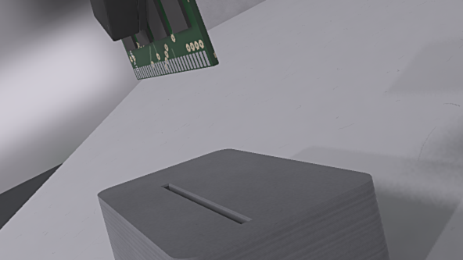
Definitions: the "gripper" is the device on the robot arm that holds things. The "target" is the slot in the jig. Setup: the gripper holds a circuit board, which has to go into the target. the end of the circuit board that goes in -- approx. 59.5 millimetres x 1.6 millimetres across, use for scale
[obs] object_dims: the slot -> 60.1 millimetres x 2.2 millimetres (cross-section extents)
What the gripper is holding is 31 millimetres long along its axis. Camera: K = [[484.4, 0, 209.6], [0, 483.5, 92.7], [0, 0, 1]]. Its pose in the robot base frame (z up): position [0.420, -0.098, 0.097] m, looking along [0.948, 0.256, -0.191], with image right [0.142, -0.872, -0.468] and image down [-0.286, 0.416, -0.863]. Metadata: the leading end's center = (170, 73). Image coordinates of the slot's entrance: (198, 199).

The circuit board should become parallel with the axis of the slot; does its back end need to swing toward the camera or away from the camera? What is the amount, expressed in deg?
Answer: Away, 3°
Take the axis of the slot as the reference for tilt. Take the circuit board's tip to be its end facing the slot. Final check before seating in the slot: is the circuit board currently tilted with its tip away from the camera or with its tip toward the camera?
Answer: It is tilted with its tip 3° away from the camera.
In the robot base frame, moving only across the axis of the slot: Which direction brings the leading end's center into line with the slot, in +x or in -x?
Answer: +x
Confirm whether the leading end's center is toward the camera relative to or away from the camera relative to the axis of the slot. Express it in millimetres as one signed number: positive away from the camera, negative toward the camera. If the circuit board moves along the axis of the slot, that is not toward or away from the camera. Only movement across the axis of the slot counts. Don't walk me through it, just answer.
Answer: -8
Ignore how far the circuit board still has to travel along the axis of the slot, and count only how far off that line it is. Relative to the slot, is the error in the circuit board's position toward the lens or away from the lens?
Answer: Toward the lens
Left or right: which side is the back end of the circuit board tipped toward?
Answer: Left
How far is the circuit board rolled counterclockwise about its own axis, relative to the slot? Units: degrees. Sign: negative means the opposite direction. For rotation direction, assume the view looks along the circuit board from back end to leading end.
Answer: 1
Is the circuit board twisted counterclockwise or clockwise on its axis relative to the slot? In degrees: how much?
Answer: Counterclockwise, 1°
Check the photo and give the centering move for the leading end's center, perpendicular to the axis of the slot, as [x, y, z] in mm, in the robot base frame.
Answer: [6.9, 3.6, -0.4]
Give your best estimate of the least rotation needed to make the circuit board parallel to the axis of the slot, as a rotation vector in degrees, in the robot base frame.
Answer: [6, 5, 0]
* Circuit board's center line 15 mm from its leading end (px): (150, 23)
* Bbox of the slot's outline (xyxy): [163, 184, 248, 222]
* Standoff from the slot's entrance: 39 mm
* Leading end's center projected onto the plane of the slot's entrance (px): (204, 206)
